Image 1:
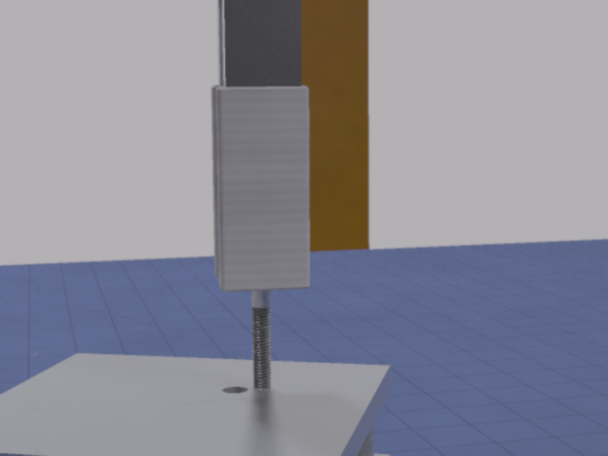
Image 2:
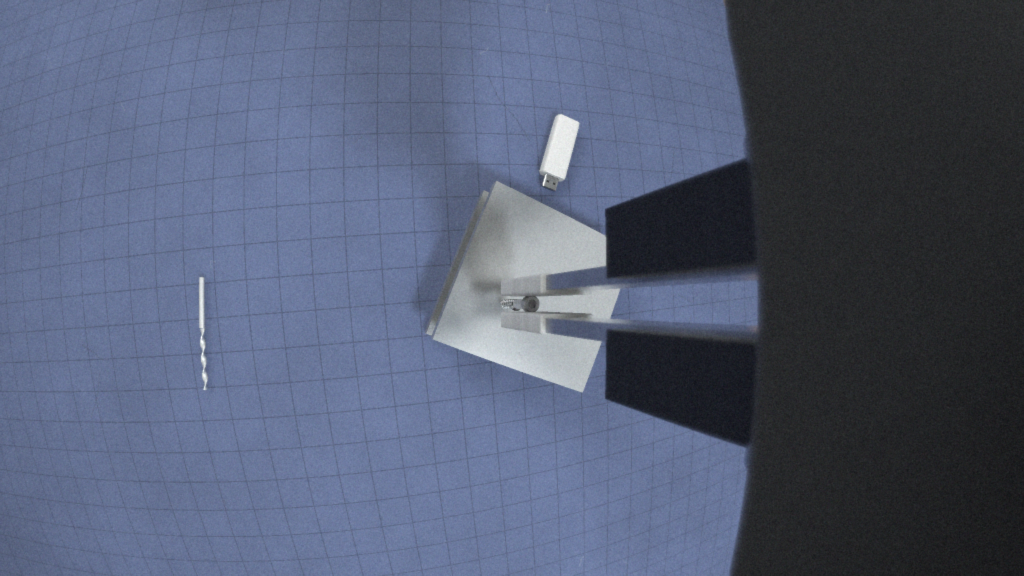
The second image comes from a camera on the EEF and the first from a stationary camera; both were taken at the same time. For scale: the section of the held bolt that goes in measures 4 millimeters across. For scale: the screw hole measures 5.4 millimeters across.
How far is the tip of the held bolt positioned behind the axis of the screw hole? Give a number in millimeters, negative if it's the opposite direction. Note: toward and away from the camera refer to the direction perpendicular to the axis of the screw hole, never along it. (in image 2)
-6

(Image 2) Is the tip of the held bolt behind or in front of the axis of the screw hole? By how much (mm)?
In front, 6 mm
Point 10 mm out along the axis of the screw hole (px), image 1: [234, 342]
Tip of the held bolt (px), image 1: [262, 388]
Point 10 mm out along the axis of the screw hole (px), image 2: [524, 306]

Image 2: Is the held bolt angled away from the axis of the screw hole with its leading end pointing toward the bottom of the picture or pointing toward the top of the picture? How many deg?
Down, 3°

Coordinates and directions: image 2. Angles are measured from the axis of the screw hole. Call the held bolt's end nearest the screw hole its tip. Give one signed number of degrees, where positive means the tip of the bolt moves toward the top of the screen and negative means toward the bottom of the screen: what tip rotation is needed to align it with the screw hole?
3
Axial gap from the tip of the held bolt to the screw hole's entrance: 0 mm
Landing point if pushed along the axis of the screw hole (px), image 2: [504, 303]
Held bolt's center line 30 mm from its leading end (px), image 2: [529, 303]
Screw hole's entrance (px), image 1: [235, 390]
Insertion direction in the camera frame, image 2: [-0.32, -0.01, 0.95]
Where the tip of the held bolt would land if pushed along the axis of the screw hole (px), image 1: [262, 389]
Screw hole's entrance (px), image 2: [516, 305]
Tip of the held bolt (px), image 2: [504, 303]
